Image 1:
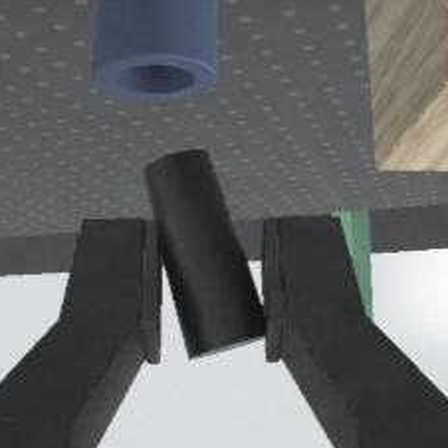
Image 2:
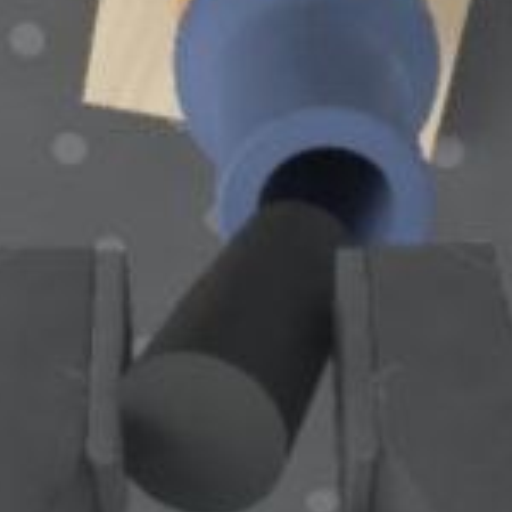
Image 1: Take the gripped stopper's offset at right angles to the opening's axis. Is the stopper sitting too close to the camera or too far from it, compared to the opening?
Too far
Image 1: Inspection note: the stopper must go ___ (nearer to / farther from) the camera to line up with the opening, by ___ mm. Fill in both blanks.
Nearer to, 1 mm
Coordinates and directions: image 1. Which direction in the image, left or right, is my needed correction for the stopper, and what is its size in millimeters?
Left, 3 mm
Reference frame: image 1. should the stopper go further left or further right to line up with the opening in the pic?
further left
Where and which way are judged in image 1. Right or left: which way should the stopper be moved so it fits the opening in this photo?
left
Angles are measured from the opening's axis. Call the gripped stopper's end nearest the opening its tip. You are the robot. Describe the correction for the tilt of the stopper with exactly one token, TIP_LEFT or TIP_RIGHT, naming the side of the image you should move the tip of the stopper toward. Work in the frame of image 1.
TIP_RIGHT
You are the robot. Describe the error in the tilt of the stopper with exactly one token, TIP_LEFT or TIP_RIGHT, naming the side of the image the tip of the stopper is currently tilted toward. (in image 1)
TIP_LEFT
